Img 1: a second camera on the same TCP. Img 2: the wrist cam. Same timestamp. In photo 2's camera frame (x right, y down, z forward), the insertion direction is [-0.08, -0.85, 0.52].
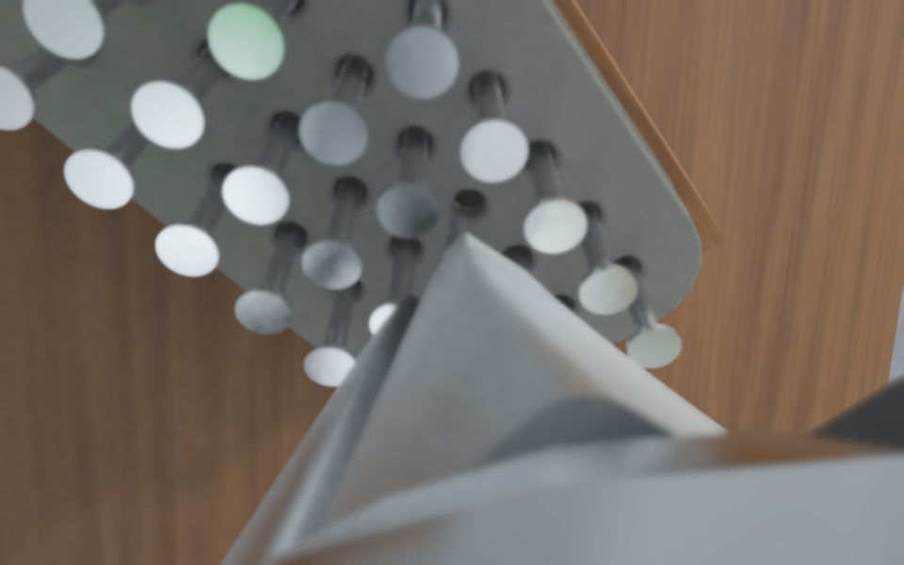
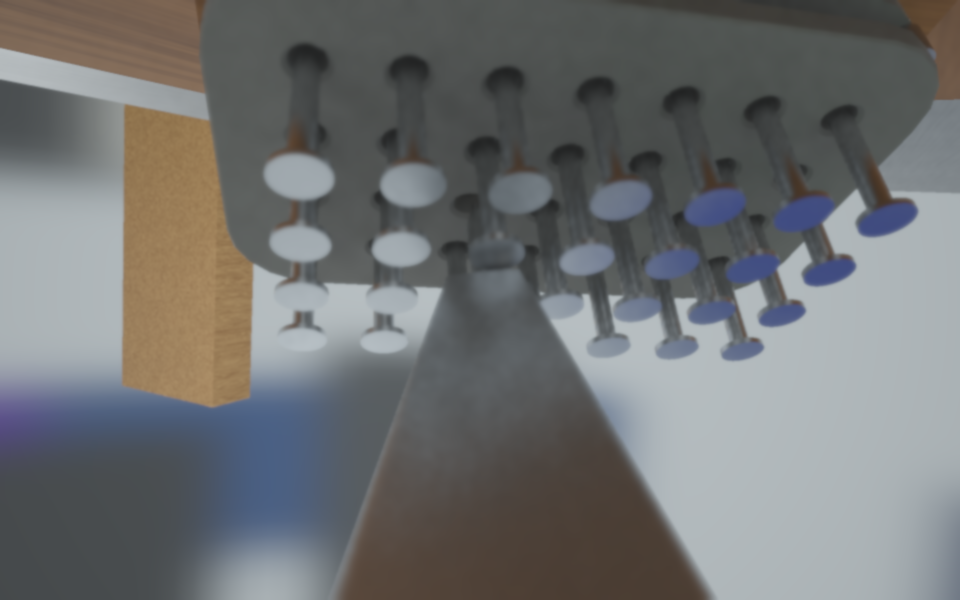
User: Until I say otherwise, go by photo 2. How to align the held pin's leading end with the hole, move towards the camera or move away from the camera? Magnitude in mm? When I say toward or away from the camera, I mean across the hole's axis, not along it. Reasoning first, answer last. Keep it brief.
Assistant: Photo 2: tip at [474, 203], hole at [469, 206]
Photo 1: tip at [461, 206], hole at [469, 206]
Let g be the gap along the axis, d the offset away from photo 2's camera, and s the offset to the right in photo 2
s ≈ 0.9 mm
In photo 2 it looks -0.3 mm out along the axis: 0.78 g + 0.62 d = -0.3
In photo 1 it looks 0.1 mm out along the axis: 0.51 g - 0.66 d - 0.56 s = 0.1
Solving: g = 0.2 mm, d = -0.8 mm
So: away, 0.8 mm
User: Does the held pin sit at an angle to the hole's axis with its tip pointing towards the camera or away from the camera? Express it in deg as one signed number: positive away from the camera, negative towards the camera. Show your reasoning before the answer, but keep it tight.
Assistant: If it were straight, the held pin would be seen about 51° from end-on
It's seen about 45° from end-on
Its tail end leans 51 - 45 = 6° towards the camera, so its tip points away from the camera
So: 6
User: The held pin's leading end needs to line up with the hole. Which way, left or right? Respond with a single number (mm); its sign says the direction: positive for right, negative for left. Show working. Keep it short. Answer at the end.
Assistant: Tip at [474, 203], hole at [469, 206]
Gap along the axis ≈ 0.2 mm
Pushed straight in, it lands at [474, 203]
Its miss has a component of 5.3 px right
Scale that way ≈ 6.08 px/mm
Offset = 5.3 / 6.08 = 0.9 mm
So: -0.9
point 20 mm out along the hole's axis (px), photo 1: [472, 284]
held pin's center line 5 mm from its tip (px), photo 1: [459, 226]
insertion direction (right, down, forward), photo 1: [0.00, -0.60, 0.80]
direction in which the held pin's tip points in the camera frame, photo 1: [0.08, -0.65, 0.75]
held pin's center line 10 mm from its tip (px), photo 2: [480, 249]
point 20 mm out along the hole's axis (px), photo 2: [478, 310]
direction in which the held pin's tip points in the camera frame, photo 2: [-0.09, -0.79, 0.60]
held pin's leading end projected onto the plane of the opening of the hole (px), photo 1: [461, 206]
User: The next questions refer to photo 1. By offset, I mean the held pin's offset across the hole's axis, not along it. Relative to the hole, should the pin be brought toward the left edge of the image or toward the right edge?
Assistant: It should be brought toward the right edge.
